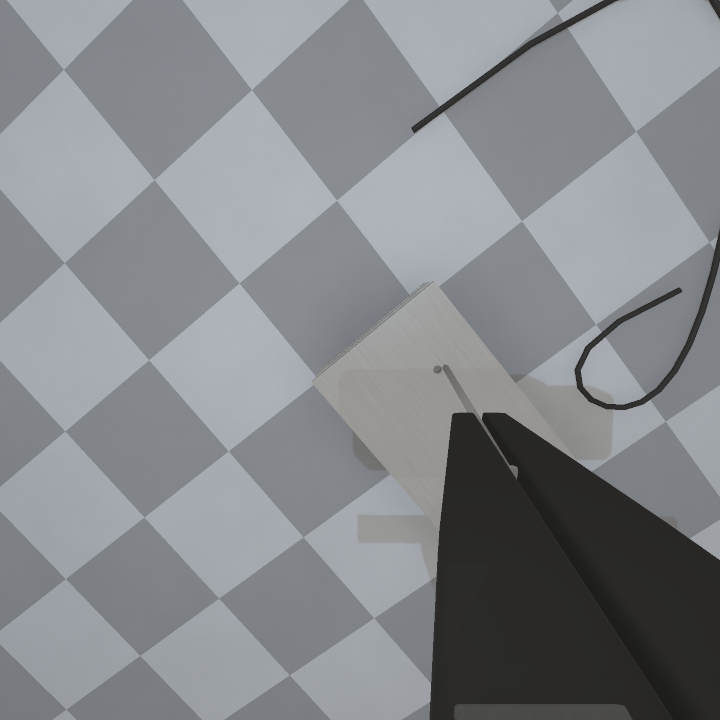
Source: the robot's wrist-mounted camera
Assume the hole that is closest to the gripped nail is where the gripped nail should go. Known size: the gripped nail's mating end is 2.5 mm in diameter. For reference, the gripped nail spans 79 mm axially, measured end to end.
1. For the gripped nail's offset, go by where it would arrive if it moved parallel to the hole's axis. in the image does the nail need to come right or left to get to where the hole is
left
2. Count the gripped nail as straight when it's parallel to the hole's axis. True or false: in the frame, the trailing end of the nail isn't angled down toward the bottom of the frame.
False
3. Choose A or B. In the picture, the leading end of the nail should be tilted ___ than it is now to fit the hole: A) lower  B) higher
A
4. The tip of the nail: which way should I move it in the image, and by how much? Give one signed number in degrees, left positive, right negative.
-2°
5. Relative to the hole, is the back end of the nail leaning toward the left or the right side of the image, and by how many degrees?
Toward the right side, 2 degrees
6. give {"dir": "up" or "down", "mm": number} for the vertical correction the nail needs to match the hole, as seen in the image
{"dir": "down", "mm": 2}
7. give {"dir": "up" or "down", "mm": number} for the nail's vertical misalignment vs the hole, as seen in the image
{"dir": "up", "mm": 2}
